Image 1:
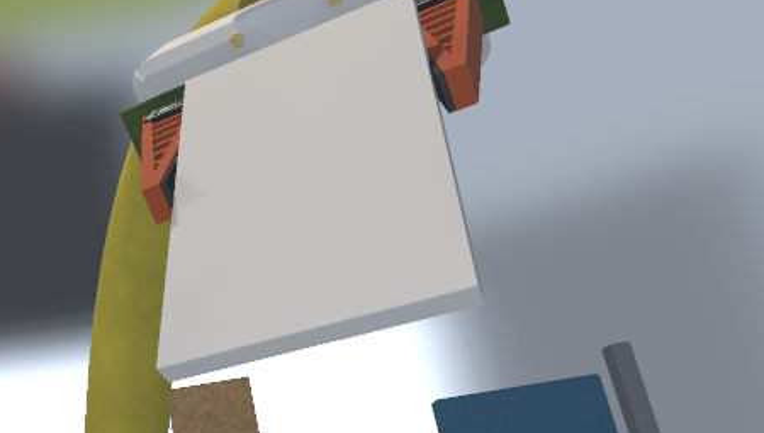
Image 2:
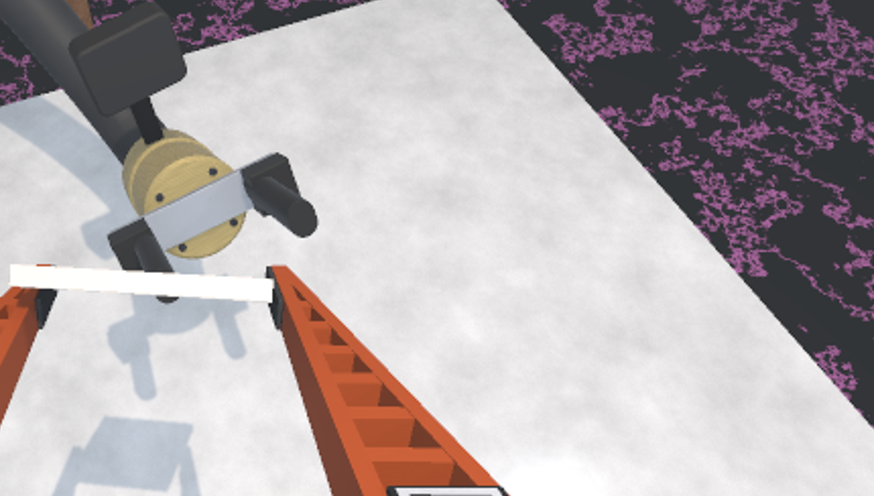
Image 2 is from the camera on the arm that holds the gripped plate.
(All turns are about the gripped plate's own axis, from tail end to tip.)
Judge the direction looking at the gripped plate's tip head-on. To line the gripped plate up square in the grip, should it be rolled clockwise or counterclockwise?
Clockwise
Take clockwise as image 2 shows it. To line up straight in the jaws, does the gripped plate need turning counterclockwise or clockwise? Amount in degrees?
Counterclockwise, 3°
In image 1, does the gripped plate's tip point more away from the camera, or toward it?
Toward
